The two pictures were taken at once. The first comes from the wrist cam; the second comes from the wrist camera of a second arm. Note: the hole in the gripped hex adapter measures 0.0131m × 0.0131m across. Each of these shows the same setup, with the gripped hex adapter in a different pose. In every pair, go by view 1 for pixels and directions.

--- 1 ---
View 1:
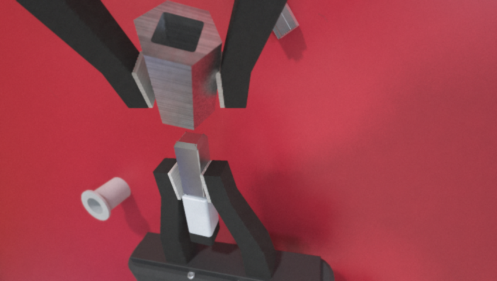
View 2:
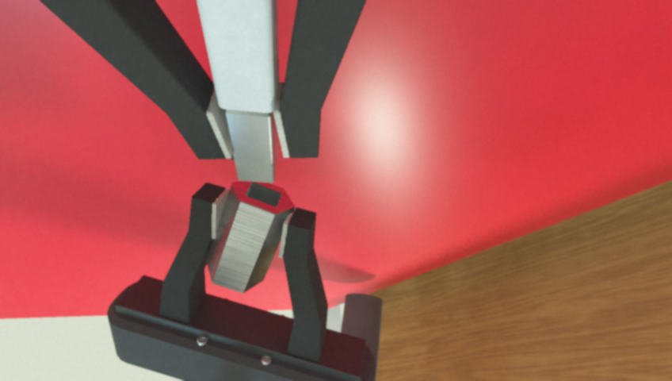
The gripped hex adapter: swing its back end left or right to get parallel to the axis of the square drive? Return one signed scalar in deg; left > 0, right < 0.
2
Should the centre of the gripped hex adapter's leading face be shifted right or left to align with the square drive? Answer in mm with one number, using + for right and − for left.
0.1
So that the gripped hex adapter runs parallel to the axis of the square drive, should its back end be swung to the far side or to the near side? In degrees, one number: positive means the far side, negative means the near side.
33
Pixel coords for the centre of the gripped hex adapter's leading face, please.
(185, 104)
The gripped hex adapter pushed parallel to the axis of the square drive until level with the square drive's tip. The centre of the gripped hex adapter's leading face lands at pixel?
(190, 136)

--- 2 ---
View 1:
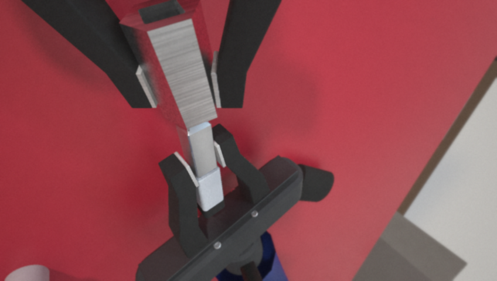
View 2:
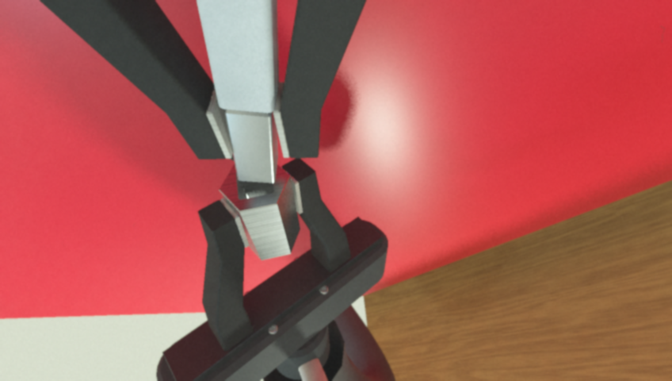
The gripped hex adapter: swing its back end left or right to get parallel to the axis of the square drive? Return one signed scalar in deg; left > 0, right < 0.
-6
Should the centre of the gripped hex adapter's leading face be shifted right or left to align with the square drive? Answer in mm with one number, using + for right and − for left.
-2.0
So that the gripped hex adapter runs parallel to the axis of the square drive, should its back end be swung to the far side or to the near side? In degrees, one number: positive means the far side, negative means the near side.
3
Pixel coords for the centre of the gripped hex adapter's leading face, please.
(194, 107)
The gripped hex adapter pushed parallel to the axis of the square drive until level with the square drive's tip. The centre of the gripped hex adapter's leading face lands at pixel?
(196, 118)
